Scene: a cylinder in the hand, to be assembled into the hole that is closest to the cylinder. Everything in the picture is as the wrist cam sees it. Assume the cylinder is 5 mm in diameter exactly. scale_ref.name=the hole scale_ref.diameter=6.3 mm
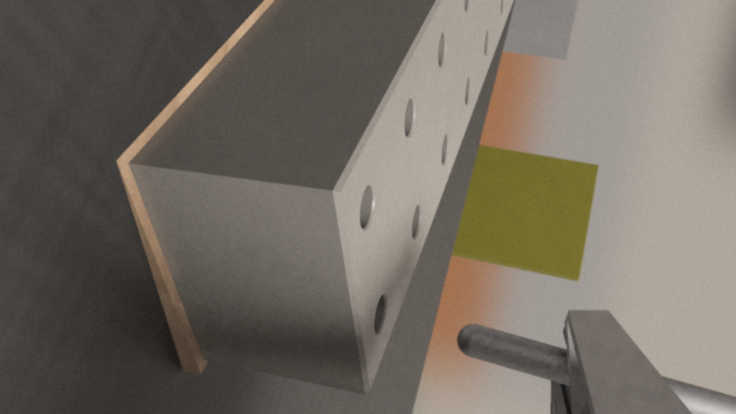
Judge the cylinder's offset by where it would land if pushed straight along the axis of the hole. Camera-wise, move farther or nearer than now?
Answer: Farther
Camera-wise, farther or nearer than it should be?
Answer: Nearer
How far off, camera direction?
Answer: 3.1 mm too close to the camera.
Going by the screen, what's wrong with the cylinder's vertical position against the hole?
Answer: It's low
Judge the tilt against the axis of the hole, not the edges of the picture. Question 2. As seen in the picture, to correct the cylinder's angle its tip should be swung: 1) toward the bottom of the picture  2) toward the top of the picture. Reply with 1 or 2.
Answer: 1
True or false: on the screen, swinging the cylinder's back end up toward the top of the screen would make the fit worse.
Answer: False
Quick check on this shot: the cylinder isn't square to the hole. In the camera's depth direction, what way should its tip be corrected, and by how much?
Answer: Away from the camera, 3°
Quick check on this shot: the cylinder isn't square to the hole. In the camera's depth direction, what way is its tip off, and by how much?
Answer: Toward the camera, 3°
